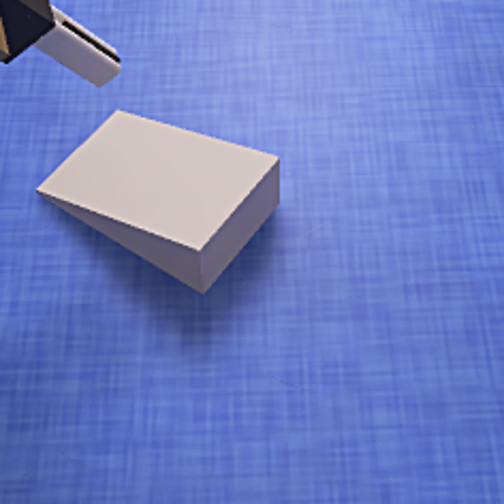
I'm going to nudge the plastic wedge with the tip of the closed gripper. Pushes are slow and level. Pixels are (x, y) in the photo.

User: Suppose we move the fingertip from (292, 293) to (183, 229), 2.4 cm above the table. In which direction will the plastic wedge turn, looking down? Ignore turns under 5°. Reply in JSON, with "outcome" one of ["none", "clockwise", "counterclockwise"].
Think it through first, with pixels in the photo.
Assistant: In the photo, it goes mostly left.
The center of mass is at (179, 196). Projected to the push's height, it's at (177, 181).
The push's line passes below the center of mass.
Pushing left, below the center of mass, turns it clockwise.
Answer: {"outcome": "clockwise"}
